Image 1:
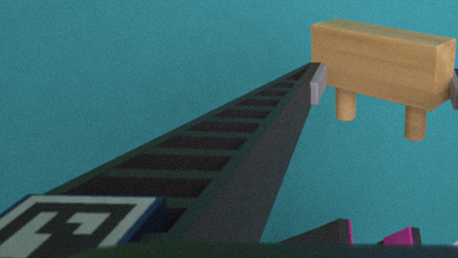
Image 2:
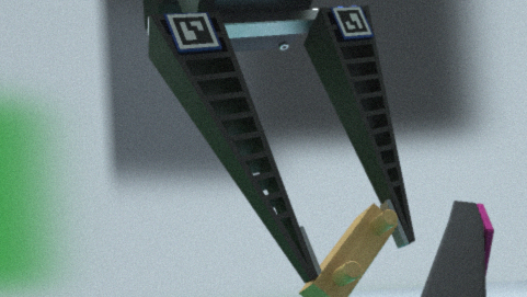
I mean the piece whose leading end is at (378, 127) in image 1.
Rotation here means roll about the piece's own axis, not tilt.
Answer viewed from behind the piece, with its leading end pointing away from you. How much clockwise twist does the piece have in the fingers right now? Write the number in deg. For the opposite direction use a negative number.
+31
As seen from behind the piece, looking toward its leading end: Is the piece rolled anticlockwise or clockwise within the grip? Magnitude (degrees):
Clockwise, 31 degrees
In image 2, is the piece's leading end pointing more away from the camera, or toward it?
Toward
